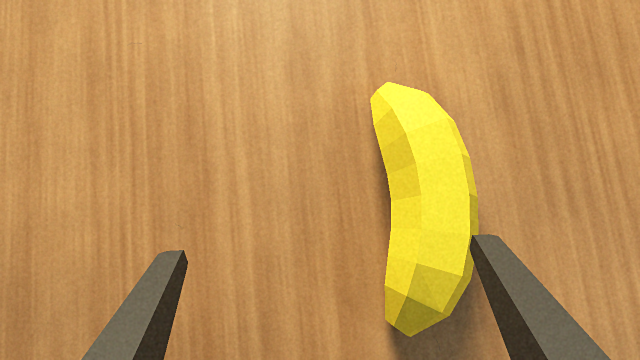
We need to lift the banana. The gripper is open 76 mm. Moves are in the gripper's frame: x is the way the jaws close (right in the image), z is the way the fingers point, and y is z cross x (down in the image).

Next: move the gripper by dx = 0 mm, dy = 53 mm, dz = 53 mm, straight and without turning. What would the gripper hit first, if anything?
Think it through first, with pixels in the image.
Path of the gripper's tip: (327, 248) to (327, 247)
Height above the table: 71 mm to -4 mm
After 40 mm, a finger hits the banana at (443, 246).
Answer: The banana

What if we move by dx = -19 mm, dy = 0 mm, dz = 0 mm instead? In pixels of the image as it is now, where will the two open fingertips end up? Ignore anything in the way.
(115, 259) and (399, 245)

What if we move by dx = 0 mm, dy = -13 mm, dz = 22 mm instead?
(194, 170) and (452, 156)

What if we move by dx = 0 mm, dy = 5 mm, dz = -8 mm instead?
(183, 291) and (477, 276)

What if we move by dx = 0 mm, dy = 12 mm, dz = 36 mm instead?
(219, 206) and (431, 194)
